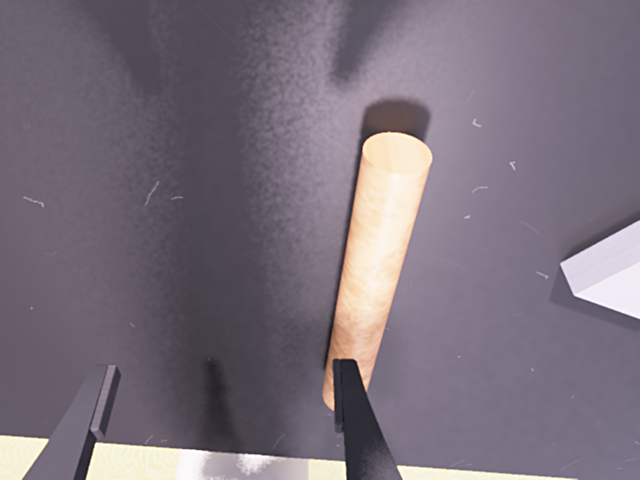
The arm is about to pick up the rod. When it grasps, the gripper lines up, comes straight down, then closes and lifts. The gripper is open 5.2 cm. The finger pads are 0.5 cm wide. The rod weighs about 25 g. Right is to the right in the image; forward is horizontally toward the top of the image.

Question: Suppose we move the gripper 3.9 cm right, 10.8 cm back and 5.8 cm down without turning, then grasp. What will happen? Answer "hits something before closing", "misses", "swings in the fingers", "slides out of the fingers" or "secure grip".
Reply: secure grip

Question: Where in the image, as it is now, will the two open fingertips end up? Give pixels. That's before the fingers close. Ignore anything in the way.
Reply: (295, 381) and (408, 378)

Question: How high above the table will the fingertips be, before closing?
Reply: 0.7 cm

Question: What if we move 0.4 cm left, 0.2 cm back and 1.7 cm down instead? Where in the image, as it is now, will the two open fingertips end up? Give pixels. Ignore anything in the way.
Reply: (122, 316) and (316, 311)

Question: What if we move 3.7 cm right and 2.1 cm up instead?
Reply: (266, 450) and (504, 444)

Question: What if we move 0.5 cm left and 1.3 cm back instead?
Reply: (114, 395) and (314, 390)

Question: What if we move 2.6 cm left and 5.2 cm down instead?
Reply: (76, 221) and (243, 217)

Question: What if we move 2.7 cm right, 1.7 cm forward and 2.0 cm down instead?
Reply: (229, 259) and (438, 254)

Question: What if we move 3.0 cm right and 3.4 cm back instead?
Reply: (255, 429) and (435, 424)

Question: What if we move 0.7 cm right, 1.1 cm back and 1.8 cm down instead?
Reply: (170, 334) and (355, 329)
